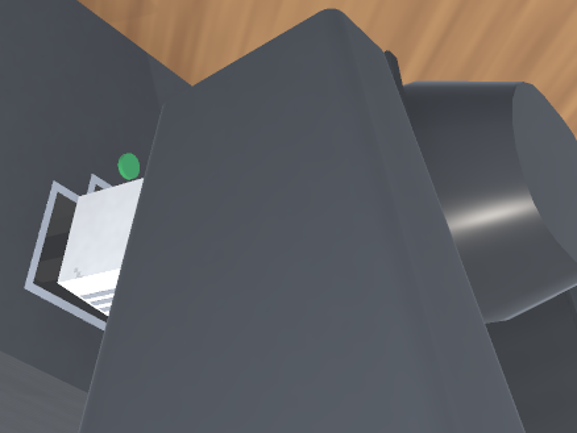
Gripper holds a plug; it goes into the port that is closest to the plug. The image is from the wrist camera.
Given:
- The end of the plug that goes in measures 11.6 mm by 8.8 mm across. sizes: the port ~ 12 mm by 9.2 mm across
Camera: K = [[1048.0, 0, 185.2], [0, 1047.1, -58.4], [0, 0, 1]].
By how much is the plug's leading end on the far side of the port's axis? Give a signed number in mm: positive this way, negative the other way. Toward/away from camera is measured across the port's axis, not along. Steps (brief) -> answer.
Leading end at [119, 276], port at [103, 269]
Gap along the axis ≈ 1.8 mm
Pushed straight in, it lands at [102, 279]
Its miss has a component of 2.9 px closer to the camera
Scale that way ≈ 9.85 px/mm
Offset = 2.9 / 9.85 = 0.3 mm
Answer: -0.3
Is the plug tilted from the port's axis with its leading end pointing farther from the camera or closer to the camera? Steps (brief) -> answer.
Leading end at [119, 276]
30 mm back along its center line: [509, 188]
If it were straight, that would be at [495, 203]
The difference has a component of 18.2 px farther from the camera
At about 7.71 px/mm, that's 18.2 / 7.71 = 2.4 mm
Its rear end leans asin(2.4 / 30) = 5° that way, so its leading end points closer to the camera
Answer: Closer
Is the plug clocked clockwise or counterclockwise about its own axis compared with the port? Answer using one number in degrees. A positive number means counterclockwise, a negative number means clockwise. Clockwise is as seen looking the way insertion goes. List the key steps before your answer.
Across its leading end, its midline runs from [107, 335] to [130, 221]
Matched to the port, that would run from [108, 336] to [128, 220]
So it's rolled about 2° clockwise
Answer: -2
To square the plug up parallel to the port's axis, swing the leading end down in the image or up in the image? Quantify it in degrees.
Up, 1 degree
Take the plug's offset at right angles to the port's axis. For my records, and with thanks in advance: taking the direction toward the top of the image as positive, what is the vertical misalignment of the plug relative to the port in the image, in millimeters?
-0.6 mm
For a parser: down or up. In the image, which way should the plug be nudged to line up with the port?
up
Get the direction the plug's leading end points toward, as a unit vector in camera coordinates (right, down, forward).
[-0.78, 0.34, 0.53]
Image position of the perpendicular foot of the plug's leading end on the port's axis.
[120, 266]
